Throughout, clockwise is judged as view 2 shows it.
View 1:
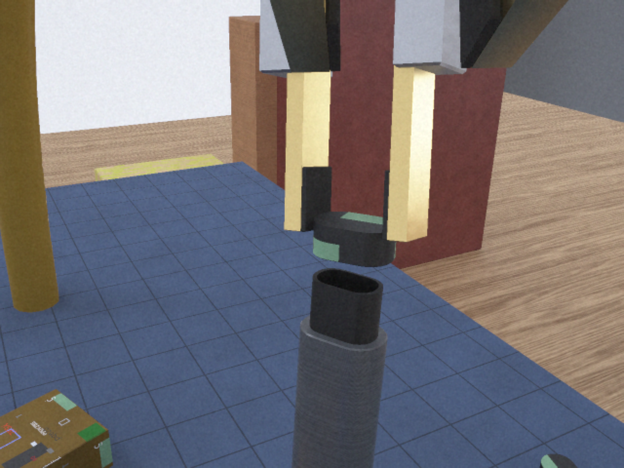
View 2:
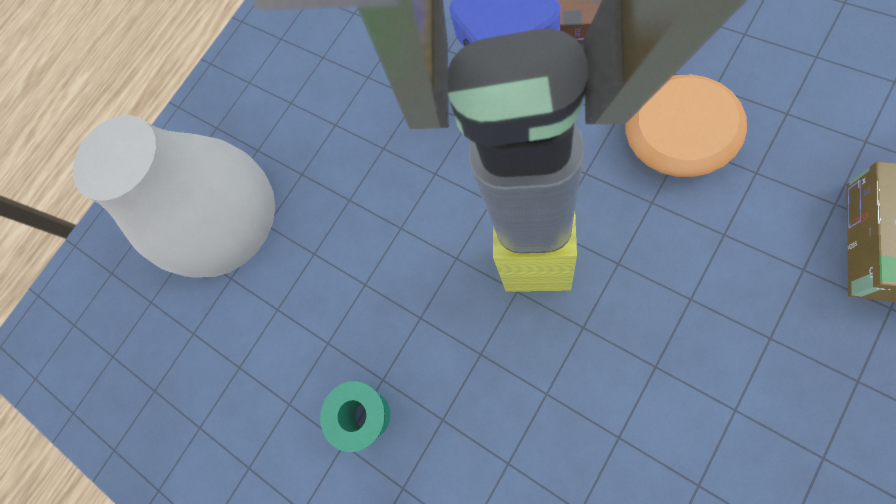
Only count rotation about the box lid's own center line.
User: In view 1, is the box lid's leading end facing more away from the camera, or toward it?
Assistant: away

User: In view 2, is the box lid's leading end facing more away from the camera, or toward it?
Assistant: away

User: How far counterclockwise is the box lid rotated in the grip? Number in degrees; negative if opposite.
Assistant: 5
